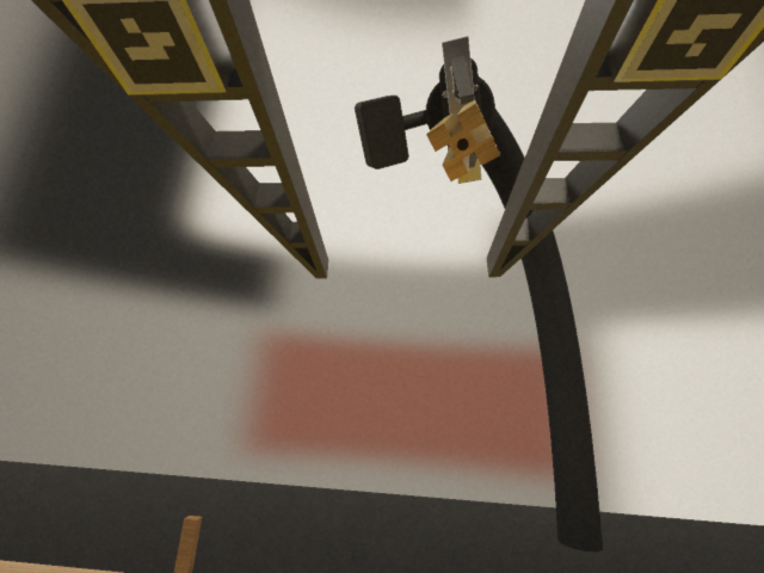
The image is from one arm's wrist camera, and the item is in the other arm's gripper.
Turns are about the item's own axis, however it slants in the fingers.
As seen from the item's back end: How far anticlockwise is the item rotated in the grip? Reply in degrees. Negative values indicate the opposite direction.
-19.9
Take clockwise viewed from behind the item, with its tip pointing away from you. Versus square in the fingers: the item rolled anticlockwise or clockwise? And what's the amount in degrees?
19.9° clockwise
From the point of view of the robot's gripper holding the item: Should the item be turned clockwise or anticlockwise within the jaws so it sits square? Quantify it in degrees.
19.9° anticlockwise
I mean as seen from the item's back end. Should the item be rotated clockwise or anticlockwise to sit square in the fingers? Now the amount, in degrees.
19.9° anticlockwise
